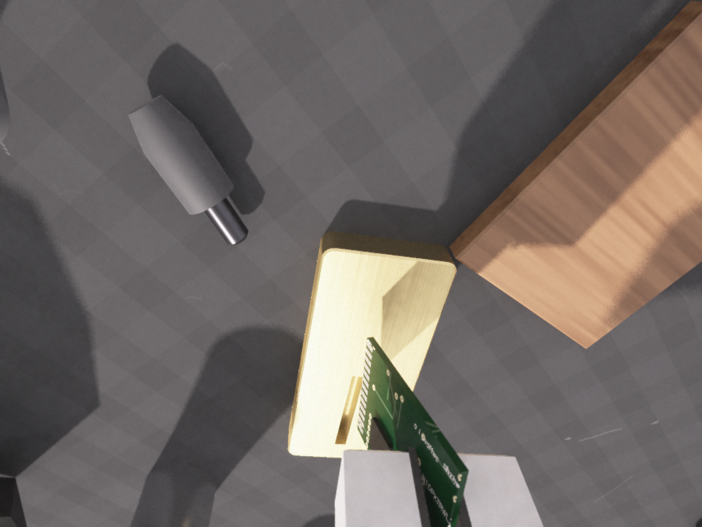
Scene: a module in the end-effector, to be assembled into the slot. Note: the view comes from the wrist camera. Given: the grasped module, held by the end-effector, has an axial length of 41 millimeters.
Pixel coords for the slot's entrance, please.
[348, 412]

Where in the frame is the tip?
[364, 384]

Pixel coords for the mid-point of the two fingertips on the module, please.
[421, 473]

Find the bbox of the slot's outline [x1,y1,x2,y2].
[334, 376, 364, 444]

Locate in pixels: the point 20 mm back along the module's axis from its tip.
[398, 442]

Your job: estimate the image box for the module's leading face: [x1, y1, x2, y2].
[356, 336, 372, 428]

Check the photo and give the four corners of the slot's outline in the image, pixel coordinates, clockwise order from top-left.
[352, 376], [364, 377], [345, 444], [334, 444]

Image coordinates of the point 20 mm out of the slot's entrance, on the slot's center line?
[353, 477]

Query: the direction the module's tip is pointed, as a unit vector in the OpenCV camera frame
[-0.33, -0.39, 0.86]

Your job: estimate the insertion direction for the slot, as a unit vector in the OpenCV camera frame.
[-0.07, -0.54, 0.84]

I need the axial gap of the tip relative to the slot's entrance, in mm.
8.5

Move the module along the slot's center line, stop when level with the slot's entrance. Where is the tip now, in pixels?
[361, 359]

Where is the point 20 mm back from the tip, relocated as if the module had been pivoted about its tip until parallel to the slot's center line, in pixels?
[373, 456]

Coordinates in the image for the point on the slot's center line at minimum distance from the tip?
[350, 438]

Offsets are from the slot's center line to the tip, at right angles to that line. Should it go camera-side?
No.

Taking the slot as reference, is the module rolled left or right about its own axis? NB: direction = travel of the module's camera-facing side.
Left

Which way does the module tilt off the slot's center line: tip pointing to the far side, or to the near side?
Far side

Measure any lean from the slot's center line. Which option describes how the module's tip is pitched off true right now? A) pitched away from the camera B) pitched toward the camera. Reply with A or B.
A

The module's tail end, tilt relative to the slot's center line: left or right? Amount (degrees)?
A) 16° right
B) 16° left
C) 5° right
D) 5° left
A

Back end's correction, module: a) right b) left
b
